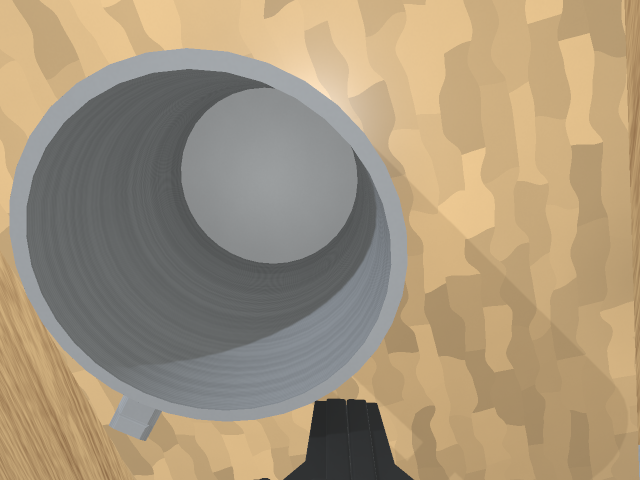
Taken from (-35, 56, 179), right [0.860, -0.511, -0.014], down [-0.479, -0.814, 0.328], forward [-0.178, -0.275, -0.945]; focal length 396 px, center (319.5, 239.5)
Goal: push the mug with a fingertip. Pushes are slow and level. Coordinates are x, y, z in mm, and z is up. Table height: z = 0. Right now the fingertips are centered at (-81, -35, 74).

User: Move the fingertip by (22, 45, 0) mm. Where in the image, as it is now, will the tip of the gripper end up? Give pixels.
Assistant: (332, 289)

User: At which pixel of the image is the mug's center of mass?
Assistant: (247, 216)

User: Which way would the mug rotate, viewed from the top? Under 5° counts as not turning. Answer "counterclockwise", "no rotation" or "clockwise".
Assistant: counterclockwise

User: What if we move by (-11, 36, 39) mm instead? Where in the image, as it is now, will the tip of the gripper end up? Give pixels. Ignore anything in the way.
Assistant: (229, 466)
